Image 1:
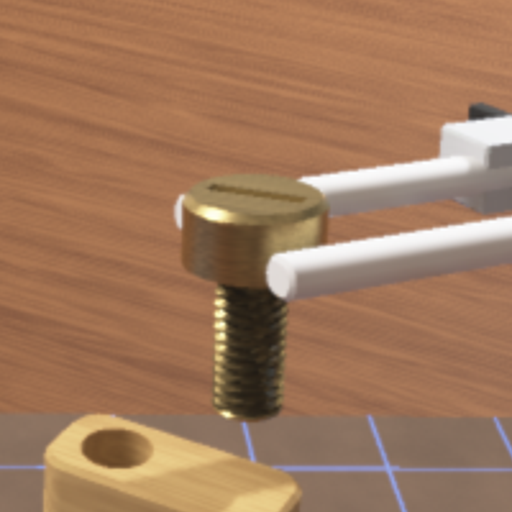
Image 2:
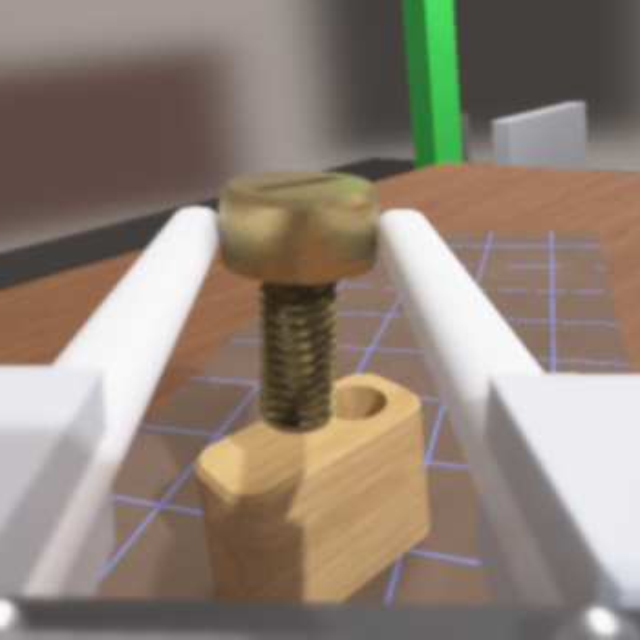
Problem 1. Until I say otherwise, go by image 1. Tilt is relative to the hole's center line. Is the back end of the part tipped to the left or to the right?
left
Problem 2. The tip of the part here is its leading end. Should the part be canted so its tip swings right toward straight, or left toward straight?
Left
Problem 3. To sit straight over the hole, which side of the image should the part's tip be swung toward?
Left
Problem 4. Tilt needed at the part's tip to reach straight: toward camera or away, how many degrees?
Away, 6°
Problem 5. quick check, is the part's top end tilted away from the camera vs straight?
yes
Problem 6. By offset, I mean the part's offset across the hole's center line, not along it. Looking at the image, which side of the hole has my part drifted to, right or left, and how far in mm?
Right, 34.8 mm
